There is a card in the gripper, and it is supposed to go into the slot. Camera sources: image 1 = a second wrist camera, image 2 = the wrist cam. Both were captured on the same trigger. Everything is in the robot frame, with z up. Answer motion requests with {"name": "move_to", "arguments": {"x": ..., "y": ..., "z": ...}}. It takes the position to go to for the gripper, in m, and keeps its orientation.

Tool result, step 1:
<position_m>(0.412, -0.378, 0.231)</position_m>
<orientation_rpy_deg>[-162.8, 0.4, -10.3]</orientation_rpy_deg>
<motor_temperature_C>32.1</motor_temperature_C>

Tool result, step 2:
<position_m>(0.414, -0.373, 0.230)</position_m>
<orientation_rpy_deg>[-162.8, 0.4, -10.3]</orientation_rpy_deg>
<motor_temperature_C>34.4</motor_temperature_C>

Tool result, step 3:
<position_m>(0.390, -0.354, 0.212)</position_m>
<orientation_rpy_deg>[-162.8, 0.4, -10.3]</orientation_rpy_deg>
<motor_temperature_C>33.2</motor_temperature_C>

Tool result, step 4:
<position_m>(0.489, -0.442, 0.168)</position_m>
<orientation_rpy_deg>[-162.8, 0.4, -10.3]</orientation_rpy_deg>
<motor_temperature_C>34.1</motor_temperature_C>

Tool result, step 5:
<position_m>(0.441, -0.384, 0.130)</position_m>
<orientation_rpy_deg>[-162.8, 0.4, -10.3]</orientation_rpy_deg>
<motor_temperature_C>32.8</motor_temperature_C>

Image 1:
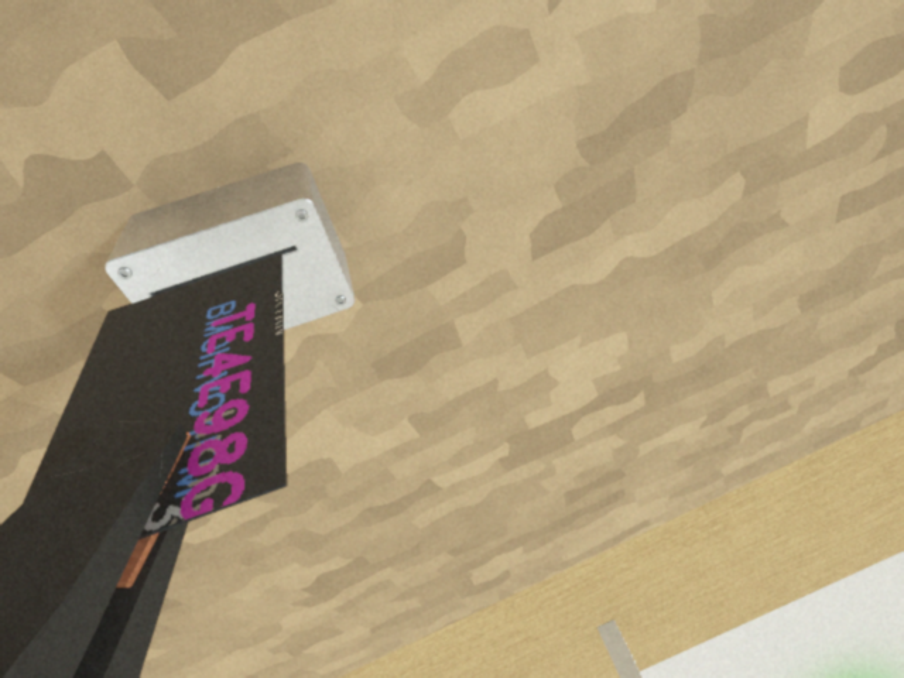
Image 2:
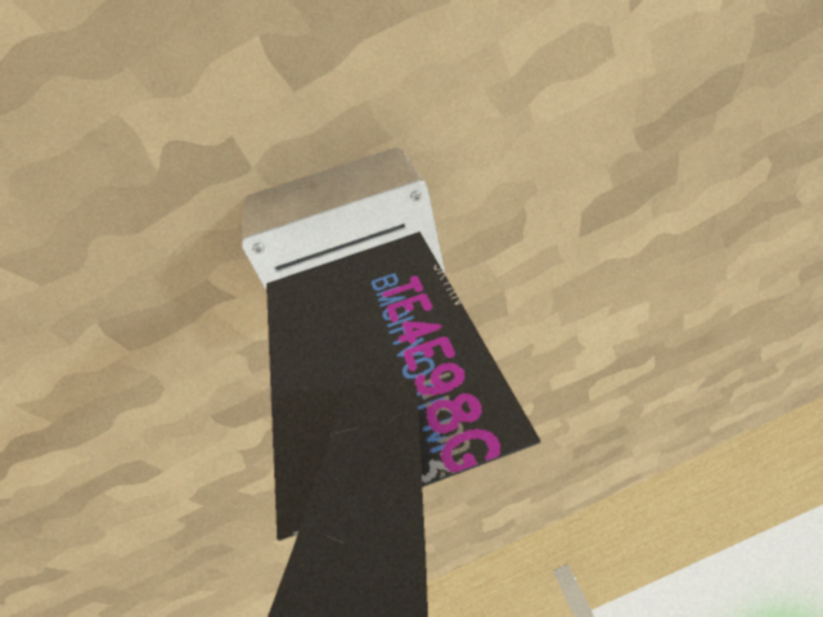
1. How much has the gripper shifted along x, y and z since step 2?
(0.027, -0.011, -0.100)
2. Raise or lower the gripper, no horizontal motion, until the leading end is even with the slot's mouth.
{"name": "move_to", "arguments": {"x": 0.441, "y": -0.384, "z": 0.100}}
